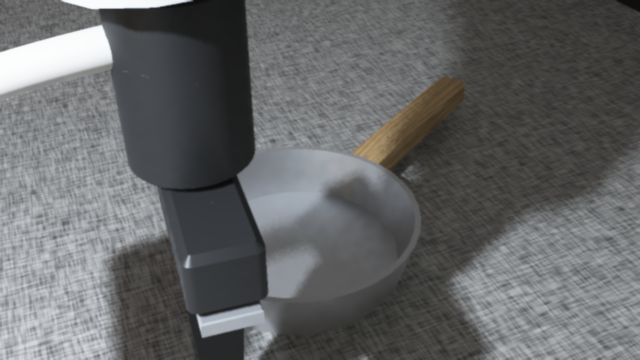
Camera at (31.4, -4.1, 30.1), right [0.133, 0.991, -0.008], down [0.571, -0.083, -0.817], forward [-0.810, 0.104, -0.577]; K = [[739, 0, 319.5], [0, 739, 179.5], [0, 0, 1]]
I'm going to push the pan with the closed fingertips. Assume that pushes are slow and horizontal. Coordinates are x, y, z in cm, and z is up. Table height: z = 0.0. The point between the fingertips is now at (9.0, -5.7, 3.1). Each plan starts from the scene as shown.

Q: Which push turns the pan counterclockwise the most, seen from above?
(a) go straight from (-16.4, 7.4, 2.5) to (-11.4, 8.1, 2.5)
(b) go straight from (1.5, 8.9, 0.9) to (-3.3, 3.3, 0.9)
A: (b)

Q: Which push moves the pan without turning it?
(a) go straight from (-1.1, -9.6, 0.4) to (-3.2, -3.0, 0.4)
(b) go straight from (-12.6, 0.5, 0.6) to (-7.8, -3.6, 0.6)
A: (a)

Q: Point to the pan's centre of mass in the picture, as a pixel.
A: (308, 231)

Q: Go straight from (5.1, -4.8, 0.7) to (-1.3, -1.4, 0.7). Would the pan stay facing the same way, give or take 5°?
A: Yes

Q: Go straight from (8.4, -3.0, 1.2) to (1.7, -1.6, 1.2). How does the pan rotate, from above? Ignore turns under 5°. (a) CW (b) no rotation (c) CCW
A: b

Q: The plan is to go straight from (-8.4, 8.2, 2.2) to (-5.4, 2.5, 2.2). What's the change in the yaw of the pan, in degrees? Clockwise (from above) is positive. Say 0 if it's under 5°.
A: 0

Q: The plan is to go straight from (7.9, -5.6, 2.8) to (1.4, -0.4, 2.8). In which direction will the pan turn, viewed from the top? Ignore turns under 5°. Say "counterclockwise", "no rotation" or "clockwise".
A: counterclockwise

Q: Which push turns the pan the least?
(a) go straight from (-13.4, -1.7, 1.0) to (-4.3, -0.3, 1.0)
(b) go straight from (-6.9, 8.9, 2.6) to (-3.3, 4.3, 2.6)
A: (a)
